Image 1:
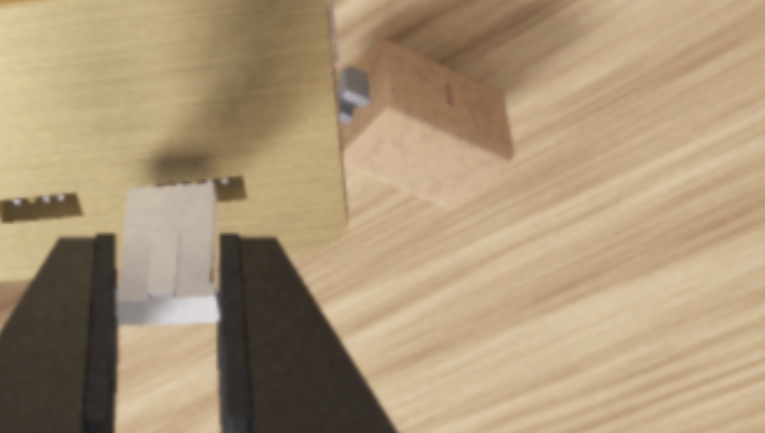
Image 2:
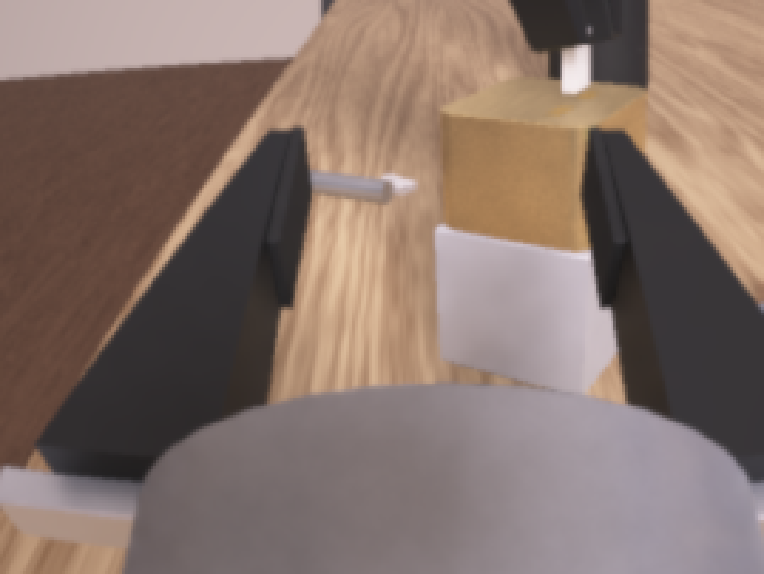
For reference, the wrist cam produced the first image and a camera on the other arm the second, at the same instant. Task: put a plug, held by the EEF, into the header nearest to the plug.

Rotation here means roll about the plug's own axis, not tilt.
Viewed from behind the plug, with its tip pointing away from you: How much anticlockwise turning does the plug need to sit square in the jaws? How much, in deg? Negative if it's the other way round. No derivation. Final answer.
-9
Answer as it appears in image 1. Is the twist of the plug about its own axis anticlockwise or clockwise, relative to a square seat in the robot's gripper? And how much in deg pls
anticlockwise, 9°
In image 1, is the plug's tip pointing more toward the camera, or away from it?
away
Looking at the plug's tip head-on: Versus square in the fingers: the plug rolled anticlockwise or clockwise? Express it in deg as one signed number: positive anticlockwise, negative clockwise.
-9
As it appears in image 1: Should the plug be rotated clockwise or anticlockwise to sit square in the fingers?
clockwise
